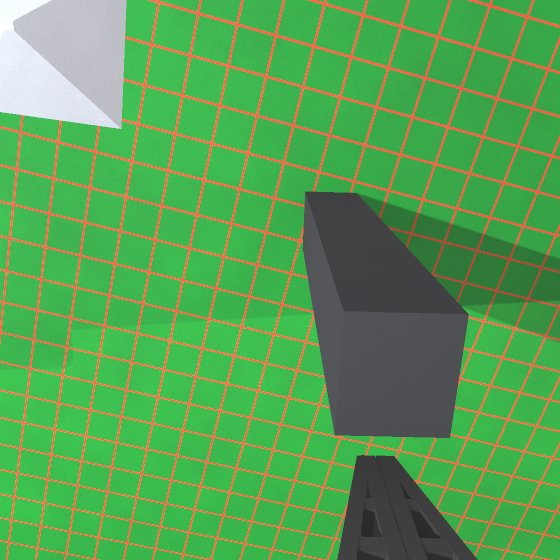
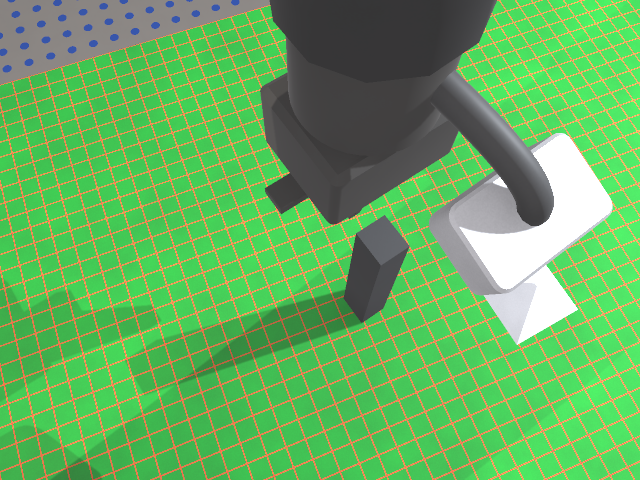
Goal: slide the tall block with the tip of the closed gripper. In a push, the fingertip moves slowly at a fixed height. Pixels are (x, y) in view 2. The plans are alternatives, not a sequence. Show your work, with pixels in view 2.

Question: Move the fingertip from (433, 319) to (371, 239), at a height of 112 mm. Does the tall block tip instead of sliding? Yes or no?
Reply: Center of mass: (371, 276)
The push is 112 mm up, and the edge of the base is 12 mm past the center of mass.
Tipping takes table friction over about 0.1, and most tables have more.
Answer: Yes

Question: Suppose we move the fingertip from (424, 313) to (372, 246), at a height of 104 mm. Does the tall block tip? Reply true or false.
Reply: Center of mass: (371, 276)
The push is 104 mm up, and the edge of the base is 12 mm past the center of mass.
Tipping takes table friction over about 0.1, and most tables have more.
Answer: true
